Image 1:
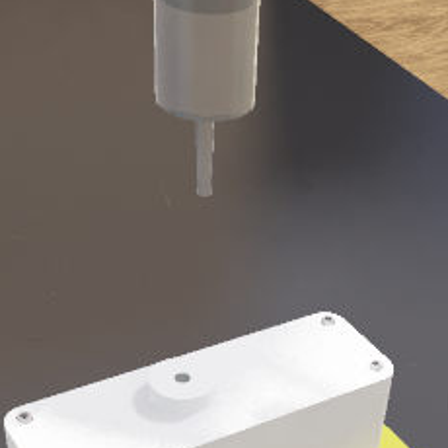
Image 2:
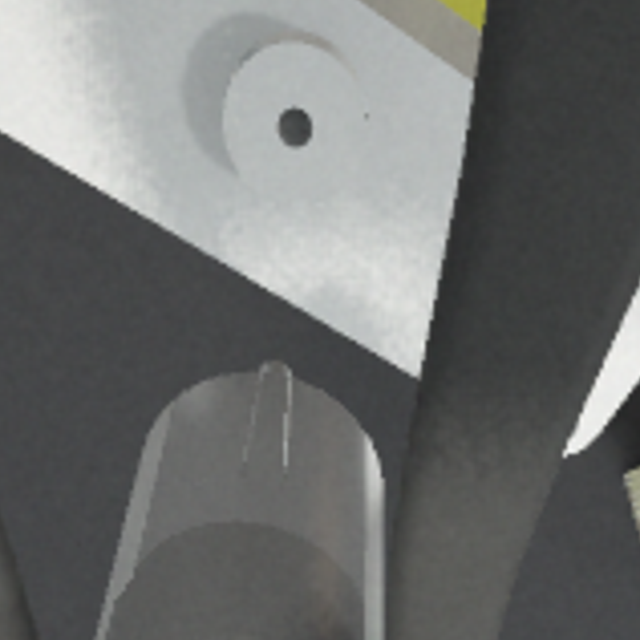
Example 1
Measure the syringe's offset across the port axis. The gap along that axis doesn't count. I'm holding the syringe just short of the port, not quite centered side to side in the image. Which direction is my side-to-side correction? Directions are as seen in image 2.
Leftward.
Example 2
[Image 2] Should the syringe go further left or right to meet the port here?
left
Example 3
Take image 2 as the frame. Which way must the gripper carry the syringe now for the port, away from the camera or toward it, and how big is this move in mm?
Toward the camera, 5.7 mm.
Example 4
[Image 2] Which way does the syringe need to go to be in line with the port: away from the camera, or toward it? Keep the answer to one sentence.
It needs to go toward the camera.
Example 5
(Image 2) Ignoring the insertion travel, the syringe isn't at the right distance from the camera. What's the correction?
Bring it closer to the camera.
